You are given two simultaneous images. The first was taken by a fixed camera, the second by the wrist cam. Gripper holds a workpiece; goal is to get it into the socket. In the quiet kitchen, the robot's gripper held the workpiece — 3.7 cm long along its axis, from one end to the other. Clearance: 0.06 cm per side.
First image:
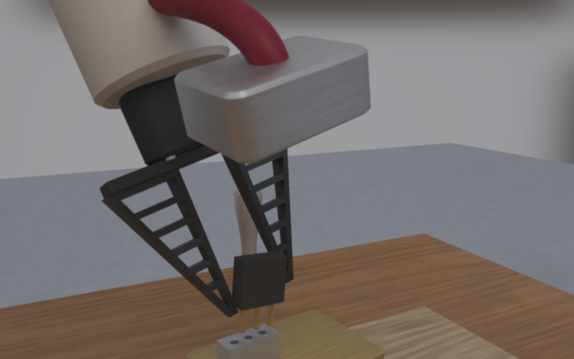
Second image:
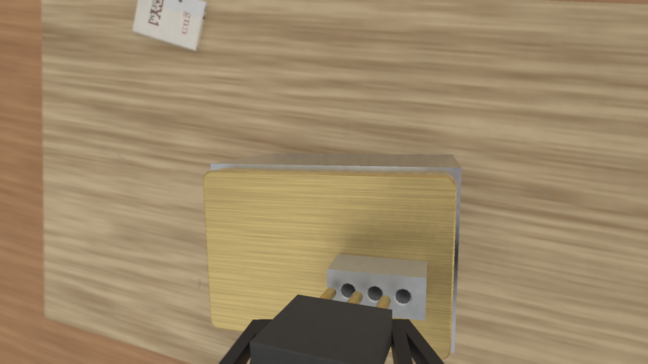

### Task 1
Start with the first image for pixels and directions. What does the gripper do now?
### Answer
Swing the workpiece's tail end 4.2° left and 3.6° towards the camera, pivoting on its tip. Move the workpiece 3.9 mm left and 2.2 mm towards the camera. Then slide it straight in.

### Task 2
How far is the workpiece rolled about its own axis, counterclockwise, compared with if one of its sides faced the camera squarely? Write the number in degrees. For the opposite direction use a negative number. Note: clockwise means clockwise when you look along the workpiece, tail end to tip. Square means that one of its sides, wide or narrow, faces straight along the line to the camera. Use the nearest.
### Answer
34.6
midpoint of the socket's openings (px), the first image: (248, 336)
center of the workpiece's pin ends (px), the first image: (256, 328)
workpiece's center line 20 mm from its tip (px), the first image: (258, 289)
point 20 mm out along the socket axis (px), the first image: (248, 298)
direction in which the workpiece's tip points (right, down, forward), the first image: [-0.07, 0.99, 0.14]
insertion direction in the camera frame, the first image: [0.00, 0.98, 0.21]
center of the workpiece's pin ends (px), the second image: (357, 296)
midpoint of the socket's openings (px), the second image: (374, 294)
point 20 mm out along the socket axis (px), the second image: (362, 328)
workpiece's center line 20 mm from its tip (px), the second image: (334, 331)
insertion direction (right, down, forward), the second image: [0.27, -0.14, 0.95]
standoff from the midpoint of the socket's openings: 3.0 mm
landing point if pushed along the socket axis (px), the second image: (359, 292)
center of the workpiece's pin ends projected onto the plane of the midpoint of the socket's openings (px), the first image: (256, 334)

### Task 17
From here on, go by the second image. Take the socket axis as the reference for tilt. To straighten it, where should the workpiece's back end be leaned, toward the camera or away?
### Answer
It should be leaned toward the camera.
